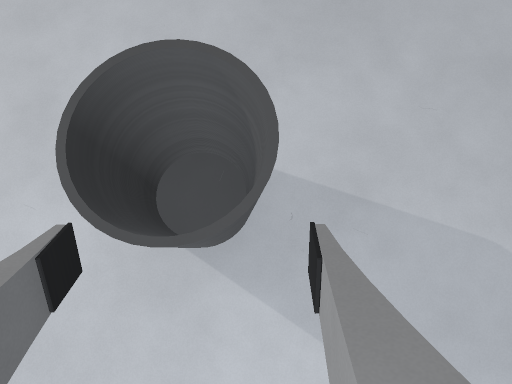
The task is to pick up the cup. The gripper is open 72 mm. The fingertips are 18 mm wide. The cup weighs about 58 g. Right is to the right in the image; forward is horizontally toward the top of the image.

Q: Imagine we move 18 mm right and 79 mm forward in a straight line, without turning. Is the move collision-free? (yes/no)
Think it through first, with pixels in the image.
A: Path of the gripper's tip: [192, 247] to [250, 27]
Height above the table: 84 mm to 84 mm
After 13 mm, a finger hits the cup at [93, 223].
Answer: no
